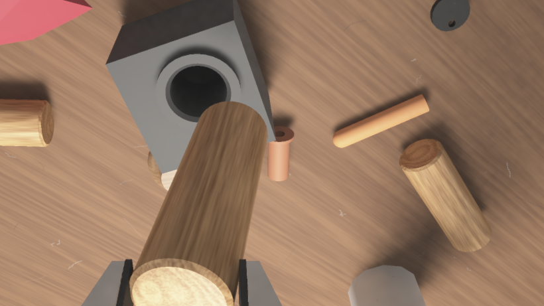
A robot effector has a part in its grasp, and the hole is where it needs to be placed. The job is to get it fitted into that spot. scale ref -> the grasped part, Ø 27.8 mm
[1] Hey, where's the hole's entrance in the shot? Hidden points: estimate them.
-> (198, 94)

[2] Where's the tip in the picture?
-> (232, 131)

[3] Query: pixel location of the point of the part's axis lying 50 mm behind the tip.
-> (207, 212)

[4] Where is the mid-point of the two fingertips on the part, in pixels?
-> (186, 273)

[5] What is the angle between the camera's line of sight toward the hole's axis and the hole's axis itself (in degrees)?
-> 28°

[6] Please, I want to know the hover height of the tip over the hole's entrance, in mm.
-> 55.7 mm

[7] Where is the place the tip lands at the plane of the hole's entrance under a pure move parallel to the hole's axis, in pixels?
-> (230, 70)

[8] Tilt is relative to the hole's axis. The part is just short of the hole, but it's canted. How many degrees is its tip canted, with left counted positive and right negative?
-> -10°

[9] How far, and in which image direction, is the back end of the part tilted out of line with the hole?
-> 10° to the left

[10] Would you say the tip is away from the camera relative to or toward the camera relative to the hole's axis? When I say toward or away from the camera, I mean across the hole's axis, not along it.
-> toward

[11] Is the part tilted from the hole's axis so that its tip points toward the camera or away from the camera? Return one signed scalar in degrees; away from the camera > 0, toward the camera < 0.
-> 1

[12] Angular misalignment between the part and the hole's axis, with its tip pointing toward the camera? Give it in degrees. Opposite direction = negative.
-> -1
